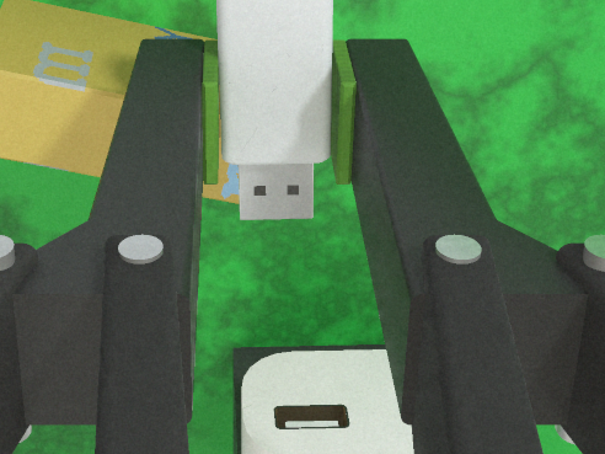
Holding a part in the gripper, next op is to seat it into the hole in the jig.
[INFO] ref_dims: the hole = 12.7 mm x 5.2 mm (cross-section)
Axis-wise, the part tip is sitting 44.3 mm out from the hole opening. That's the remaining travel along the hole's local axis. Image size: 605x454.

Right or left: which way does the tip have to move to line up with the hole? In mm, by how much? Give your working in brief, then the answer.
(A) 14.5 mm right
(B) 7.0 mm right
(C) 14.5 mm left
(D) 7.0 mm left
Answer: Tip at [276, 212], hole at [311, 416]
Gap along the axis ≈ 44.3 mm
Pushed straight in, it lands at [272, 421]
Its miss has a component of 38.5 px left
Scale that way ≈ 5.51 px/mm
Offset = 38.5 / 5.51 = 7.0 mm
Answer: B

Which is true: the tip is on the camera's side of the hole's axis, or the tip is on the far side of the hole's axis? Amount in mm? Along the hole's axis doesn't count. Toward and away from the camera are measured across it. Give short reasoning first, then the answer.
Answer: Tip at [276, 212], hole at [311, 416]
Gap along the axis ≈ 44.3 mm
Pushed straight in, it lands at [272, 421]
Its miss has a component of 6.3 px towards the camera
Scale that way ≈ 3.91 px/mm
Offset = 6.3 / 3.91 = 1.6 mm
Answer: 1.6 mm to the camera's side

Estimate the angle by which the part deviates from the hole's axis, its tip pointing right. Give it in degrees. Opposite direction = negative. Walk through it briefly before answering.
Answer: Tip at [276, 212]
30 mm back along its center line: [274, 46]
If it were straight, that would be at [278, 44]
The difference has a component of 4.1 px left
At about 6.57 px/mm, that's 4.1 / 6.57 = 0.6 mm
Its tail end leans asin(0.6 / 30) = 1° that way, so its tip points right
Answer: 1

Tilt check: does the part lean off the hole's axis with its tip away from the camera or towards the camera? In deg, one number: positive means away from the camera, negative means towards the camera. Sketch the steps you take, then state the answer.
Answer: Tip at [276, 212]
30 mm back along its center line: [274, 46]
If it were straight, that would be at [278, 44]
The difference has a component of 2.0 px towards the camera
At about 2.59 px/mm, that's 2.0 / 2.59 = 0.8 mm
Its tail end leans asin(0.8 / 30) = 2° that way, so its tip points away from the camera
Answer: 2

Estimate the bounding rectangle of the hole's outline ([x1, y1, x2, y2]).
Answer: [275, 406, 348, 427]

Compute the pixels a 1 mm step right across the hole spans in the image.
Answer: 5.5

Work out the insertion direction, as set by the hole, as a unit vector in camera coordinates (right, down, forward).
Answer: [0.00, 0.91, 0.41]

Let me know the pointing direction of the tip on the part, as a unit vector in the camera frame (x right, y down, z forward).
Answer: [0.03, 0.90, 0.43]

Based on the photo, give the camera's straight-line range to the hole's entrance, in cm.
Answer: 20.5 cm

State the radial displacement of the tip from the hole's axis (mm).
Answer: 7.2
